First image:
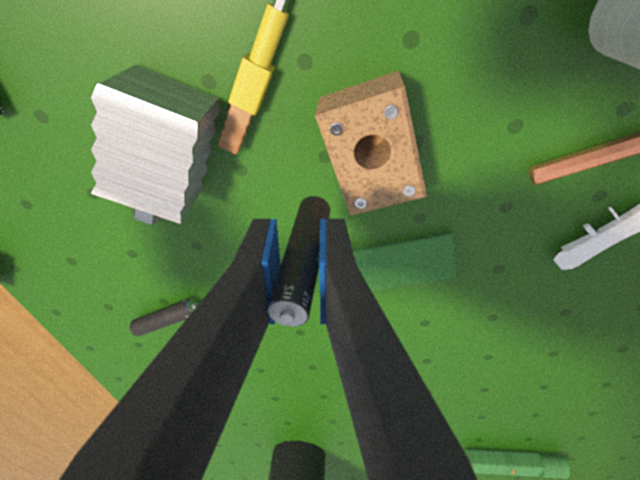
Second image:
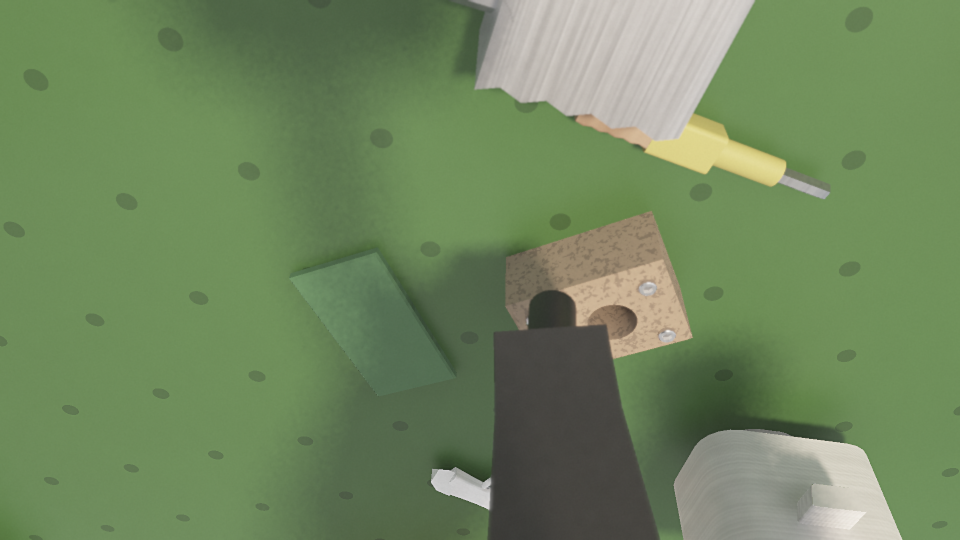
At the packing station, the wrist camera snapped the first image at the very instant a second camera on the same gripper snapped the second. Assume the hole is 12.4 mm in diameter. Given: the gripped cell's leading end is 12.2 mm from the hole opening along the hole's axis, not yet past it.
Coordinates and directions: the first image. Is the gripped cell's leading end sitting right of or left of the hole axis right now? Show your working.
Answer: Leading end at (315, 208), hole at (372, 152)
Gap along the axis ≈ 12.2 mm
Pushed straight in, it lands at (317, 189)
Its miss has a component of 52.8 px left
Scale that way ≈ 2.91 px/mm
Offset = 52.8 / 2.91 = 18.1 mm
Final answer: Left

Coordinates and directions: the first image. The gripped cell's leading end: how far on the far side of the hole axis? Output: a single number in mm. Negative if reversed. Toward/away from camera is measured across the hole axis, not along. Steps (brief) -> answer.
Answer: The first image: leading end at (315, 208), hole at (372, 152)
The second image: leading end at (552, 307), hole at (612, 322)
Let g be the gap along the axis, d the offset away from the first image's camera, and s the offset to the right in the first image
s ≈ -18.1 mm
In the first image it looks 15.5 mm out along the axis: 0.42 g + 0.9 d + 0.16 s = 15.5
In the second image it looks -5.0 mm out along the axis: 0.72 g - 0.08 d + 0.69 s = -5.0
Solving: g = 12.0 mm, d = 14.8 mm
Final answer: 14.8

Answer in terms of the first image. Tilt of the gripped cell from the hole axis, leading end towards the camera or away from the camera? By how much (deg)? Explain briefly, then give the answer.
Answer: Leading end at (315, 208)
30 mm back along its center line: (298, 273)
If it were straight, that would be at (306, 269)
The difference has a component of 4.0 px away from the camera
At about 2.75 px/mm, that's 4.0 / 2.75 = 1.5 mm
Its back end leans asin(1.5 / 30) = 3° that way, so its leading end points towards the camera
Final answer: 3° towards
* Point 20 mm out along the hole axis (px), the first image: (375, 182)
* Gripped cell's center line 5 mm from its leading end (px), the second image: (552, 322)
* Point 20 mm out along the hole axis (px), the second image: (621, 385)
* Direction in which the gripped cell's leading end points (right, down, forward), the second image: [0.09, -0.60, 0.79]
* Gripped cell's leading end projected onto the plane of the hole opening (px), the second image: (550, 270)
